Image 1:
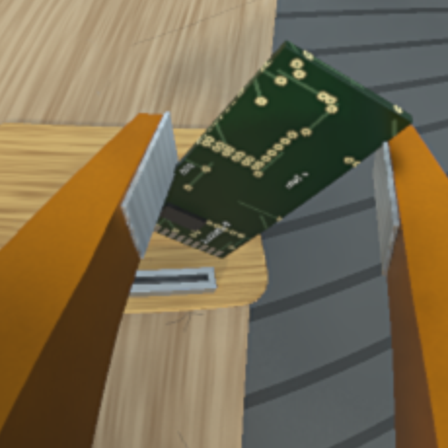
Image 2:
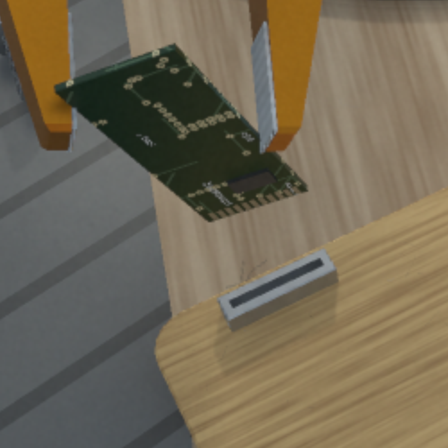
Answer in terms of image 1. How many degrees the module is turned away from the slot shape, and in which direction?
19° clockwise
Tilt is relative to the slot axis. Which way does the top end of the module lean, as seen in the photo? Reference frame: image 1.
Right
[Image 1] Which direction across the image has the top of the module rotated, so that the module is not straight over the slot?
Right
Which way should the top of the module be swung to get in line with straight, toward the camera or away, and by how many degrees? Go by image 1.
Toward the camera, 6°
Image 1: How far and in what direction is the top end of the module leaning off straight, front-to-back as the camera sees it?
6° away from the camera
